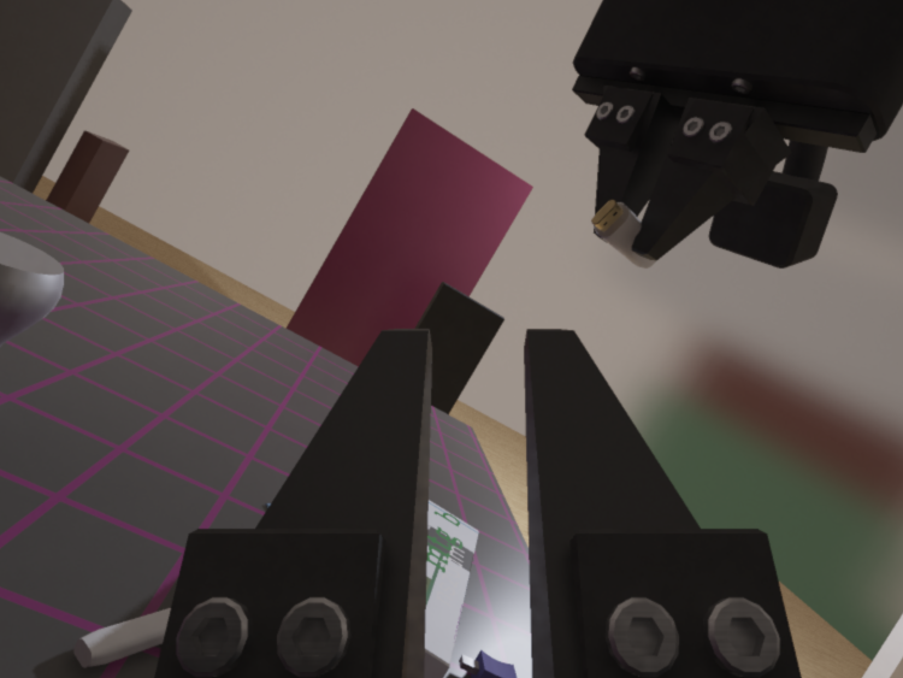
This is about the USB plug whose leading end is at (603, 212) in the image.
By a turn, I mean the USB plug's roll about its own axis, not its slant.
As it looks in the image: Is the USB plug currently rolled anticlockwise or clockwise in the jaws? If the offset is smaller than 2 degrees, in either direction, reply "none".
Clockwise

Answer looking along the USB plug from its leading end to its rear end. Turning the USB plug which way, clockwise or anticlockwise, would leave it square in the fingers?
Anticlockwise
